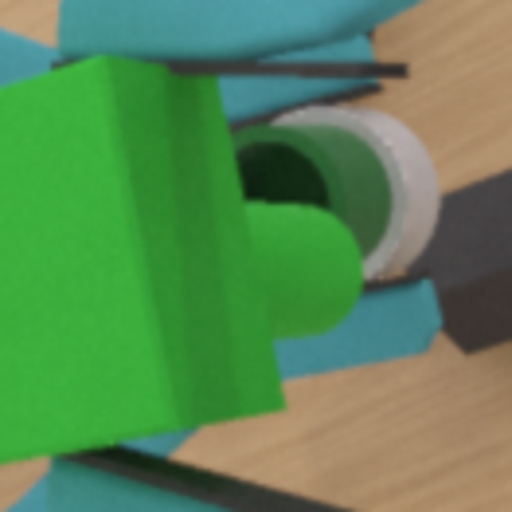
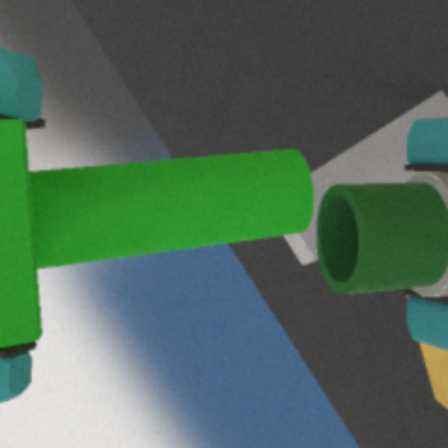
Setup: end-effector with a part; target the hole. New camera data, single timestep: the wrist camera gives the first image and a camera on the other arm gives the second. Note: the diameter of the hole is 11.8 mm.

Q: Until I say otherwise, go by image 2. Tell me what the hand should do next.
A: Swing the part's rear end 4 degrees toward the top of the picture, pivoting on its leading end. Shift the part 6.7 mm toward the bottom of the picture and 2.9 mm toward the viewer. Then guide it straight in.
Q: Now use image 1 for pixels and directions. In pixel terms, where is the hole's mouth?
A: (268, 206)
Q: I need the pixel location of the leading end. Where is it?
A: (301, 271)
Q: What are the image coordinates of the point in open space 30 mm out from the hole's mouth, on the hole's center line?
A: (123, 224)
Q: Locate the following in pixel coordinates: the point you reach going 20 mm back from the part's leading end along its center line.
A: (201, 273)
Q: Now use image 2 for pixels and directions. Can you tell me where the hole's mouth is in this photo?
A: (338, 238)
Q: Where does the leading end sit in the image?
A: (295, 191)
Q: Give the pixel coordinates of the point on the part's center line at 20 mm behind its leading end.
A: (147, 207)
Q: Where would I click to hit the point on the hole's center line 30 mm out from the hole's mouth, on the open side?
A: (108, 252)
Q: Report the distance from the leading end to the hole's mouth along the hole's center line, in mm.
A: 4.8
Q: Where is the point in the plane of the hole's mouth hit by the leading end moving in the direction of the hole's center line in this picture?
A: (327, 190)
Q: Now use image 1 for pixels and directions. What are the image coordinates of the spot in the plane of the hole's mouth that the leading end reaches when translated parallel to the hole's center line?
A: (320, 267)
